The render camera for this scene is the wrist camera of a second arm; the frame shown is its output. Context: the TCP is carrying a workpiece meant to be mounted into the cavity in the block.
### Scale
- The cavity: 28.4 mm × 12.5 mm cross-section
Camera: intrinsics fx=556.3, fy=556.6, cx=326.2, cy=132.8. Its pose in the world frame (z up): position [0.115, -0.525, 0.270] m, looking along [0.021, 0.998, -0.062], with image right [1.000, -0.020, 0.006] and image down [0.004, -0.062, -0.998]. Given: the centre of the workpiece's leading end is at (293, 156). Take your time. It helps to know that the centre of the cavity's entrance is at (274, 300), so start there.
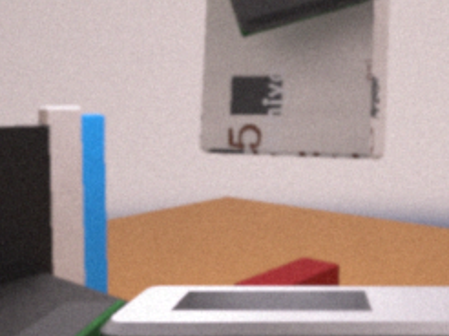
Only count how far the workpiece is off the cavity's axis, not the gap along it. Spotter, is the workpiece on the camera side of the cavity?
No
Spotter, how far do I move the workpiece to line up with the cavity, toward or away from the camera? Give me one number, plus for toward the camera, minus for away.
+2.5 mm
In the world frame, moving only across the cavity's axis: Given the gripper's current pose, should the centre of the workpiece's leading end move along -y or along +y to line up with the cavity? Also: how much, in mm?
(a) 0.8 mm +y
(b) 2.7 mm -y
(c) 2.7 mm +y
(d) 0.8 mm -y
b
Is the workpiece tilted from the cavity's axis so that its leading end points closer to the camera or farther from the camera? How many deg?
0°
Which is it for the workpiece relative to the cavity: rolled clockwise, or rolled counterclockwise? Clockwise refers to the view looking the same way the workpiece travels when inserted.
clockwise
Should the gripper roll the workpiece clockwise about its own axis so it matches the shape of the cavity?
no
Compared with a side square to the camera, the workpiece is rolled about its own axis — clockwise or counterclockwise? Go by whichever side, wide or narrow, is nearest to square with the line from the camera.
clockwise
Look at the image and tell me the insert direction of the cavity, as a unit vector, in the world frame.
[0.00, -0.11, -0.99]
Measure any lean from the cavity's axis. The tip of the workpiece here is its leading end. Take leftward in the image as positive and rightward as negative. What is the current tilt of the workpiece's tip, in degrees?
2°
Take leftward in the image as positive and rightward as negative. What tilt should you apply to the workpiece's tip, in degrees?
-2°
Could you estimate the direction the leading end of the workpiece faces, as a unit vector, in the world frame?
[-0.03, -0.10, -0.99]
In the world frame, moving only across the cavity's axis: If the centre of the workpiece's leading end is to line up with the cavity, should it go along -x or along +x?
-x
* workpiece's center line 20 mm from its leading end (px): (298, 29)
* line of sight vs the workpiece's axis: 90°
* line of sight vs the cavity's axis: 76°
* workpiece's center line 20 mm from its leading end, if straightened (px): (294, 29)
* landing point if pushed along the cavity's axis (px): (292, 295)
